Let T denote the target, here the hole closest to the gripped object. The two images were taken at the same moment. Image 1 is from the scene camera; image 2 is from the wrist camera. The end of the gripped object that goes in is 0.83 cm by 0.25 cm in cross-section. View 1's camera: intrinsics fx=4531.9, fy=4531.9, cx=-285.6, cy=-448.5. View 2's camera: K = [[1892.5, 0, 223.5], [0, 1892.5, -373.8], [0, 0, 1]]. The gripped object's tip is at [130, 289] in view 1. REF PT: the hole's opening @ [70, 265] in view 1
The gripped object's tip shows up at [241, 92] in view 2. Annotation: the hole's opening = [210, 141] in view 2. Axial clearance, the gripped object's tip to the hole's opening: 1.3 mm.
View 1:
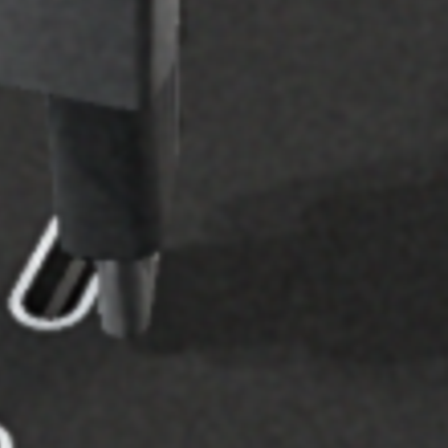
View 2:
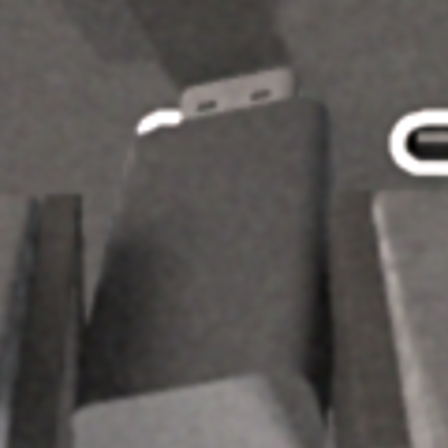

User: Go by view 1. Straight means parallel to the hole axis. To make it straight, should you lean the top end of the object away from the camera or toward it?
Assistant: toward

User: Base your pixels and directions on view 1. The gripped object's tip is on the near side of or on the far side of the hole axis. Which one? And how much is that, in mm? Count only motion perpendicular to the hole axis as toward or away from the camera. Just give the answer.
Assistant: 3.8 mm to the near side

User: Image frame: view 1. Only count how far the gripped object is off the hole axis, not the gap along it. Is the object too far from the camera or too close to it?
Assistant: Too close to the camera, by 3.8 mm.

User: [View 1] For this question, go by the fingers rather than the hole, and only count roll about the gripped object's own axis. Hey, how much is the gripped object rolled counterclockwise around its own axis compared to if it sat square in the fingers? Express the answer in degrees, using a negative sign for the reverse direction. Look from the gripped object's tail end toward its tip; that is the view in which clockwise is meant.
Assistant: 15

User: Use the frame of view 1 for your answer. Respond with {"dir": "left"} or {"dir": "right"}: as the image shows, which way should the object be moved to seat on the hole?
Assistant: {"dir": "left"}

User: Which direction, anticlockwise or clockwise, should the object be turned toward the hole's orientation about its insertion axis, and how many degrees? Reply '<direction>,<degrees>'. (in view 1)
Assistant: clockwise,15

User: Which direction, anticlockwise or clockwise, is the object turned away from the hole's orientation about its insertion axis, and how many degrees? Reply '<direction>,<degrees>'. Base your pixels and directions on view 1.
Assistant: anticlockwise,15
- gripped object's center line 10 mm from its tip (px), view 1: [118, 141]
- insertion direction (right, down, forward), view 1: [0.13, 0.83, 0.54]
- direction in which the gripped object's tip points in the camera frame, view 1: [0.11, 0.86, 0.50]
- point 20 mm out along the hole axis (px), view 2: [201, 319]
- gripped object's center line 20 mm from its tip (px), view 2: [218, 266]
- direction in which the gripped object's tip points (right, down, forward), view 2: [0.08, -0.26, 0.96]
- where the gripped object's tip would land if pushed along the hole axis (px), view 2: [242, 83]
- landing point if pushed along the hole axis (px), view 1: [132, 307]
